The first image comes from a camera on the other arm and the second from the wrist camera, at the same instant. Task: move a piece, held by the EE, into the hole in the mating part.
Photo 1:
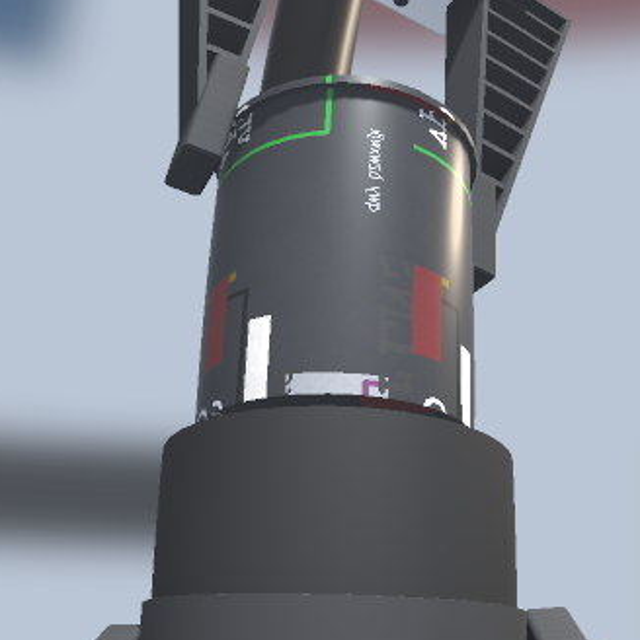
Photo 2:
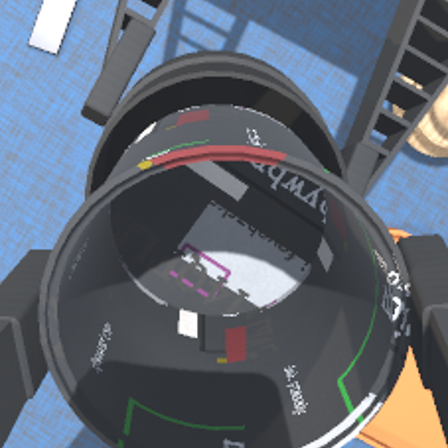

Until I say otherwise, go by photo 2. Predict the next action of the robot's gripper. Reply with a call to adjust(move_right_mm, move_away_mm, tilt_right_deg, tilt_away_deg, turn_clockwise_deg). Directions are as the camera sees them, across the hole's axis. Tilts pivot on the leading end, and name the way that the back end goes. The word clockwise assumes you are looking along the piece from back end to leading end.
adjust(0.0, -1.4, 0, 0, 0)
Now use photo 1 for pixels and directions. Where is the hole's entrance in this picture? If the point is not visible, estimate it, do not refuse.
(337, 467)
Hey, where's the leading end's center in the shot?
(334, 444)
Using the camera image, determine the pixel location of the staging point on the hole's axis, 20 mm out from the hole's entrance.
(340, 363)
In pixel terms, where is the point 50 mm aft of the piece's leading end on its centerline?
(342, 214)
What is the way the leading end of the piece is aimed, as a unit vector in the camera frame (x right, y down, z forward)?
[0.00, 0.96, -0.29]
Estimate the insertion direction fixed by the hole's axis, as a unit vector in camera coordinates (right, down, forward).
[0.00, 0.96, -0.29]
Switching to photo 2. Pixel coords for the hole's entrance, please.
(217, 203)
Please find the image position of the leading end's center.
(218, 215)
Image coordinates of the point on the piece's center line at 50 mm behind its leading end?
(224, 297)
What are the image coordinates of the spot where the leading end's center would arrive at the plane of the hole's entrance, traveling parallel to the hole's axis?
(217, 209)
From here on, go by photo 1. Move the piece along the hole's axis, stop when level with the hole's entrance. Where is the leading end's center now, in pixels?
(333, 469)
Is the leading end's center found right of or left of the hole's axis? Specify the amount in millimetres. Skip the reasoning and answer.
Left, 0.6 mm
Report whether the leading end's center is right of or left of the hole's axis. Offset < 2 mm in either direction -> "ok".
ok
